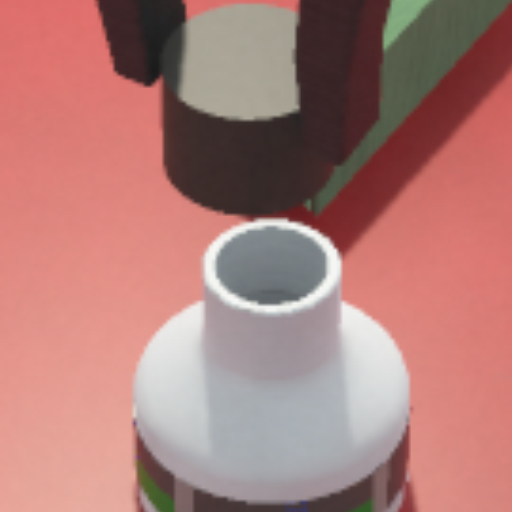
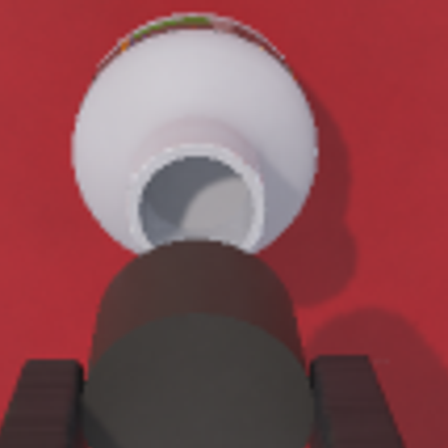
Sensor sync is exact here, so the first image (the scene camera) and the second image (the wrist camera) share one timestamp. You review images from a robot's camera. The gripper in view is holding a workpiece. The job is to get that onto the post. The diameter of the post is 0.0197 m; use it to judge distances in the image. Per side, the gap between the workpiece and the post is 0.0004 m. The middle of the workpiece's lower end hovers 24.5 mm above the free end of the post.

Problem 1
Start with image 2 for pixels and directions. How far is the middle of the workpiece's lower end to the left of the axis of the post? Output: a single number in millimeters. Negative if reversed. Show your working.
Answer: Leading end at [196, 331], post at [196, 211]
Gap along the axis ≈ 24.5 mm
Pushed straight on, it lands at [194, 246]
Its miss has a component of 2.4 px left
Scale that way ≈ 7.13 px/mm
Offset = 2.4 / 7.13 = 0.3 mm
Answer: 0.3
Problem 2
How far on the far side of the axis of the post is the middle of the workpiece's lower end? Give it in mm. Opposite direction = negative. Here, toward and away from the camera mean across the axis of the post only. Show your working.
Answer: Image 2: leading end at [196, 331], post at [196, 211]
Image 1: leading end at [249, 158], post at [271, 265]
Let g be the gap along the axis, d the offset away from image 2's camera, and s the offset to the right in image 2
s ≈ -0.3 mm
In image 2 it looks 13.9 mm out along the axis: 0.37 g + 0.93 d = 13.9
In image 1 it looks 14.7 mm out along the axis: 0.72 g - 0.59 d - 0.37 s = 14.7
Solving: g = 24.5 mm, d = 5.2 mm
Answer: 5.2
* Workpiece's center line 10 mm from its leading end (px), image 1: [249, 104]
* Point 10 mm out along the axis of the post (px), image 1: [271, 214]
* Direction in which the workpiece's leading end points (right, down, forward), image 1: [0.06, 0.69, 0.72]
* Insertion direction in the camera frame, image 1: [0.06, 0.69, 0.72]
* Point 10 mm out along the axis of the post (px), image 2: [197, 240]
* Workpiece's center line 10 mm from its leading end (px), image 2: [196, 376]
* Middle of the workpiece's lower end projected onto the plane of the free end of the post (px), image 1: [249, 286]
